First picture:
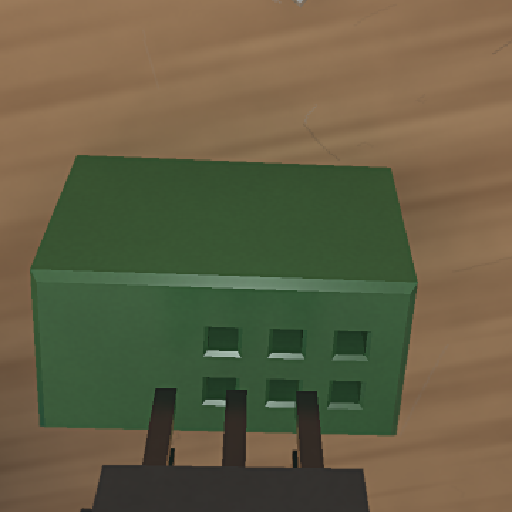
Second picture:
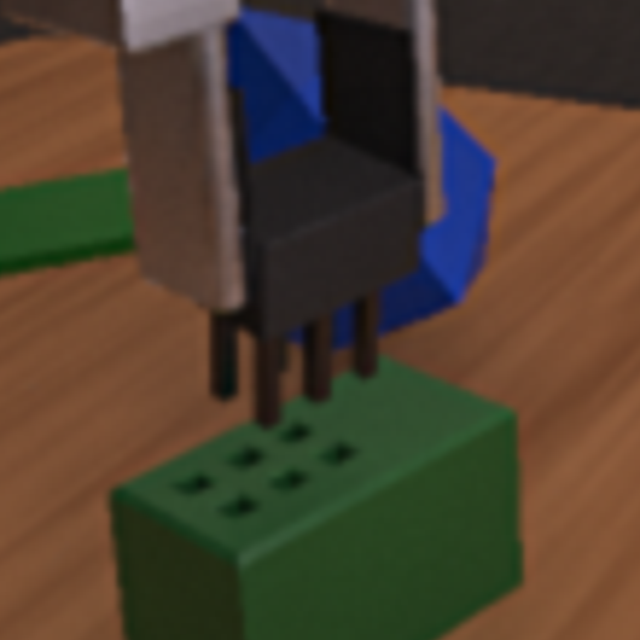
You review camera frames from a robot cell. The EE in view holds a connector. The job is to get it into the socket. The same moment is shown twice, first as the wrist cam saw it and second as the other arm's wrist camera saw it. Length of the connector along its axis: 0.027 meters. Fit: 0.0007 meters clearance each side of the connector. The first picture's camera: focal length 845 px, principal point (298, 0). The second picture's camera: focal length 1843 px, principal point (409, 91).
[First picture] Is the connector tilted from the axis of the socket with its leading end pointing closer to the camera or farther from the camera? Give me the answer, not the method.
farther

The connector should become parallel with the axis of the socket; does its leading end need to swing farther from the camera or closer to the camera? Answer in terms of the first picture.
closer
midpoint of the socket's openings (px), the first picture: (285, 369)
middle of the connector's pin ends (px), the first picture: (234, 428)
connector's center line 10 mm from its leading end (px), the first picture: (232, 498)
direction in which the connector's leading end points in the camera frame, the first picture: [-0.04, -0.24, 0.97]
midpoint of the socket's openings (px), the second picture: (265, 467)
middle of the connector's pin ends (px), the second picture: (294, 384)
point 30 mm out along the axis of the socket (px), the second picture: (246, 241)
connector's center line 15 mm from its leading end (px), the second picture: (296, 278)
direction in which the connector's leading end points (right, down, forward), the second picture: [-0.03, 0.91, 0.41]
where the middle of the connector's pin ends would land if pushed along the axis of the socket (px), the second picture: (299, 447)
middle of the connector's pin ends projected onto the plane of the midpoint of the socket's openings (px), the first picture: (237, 370)
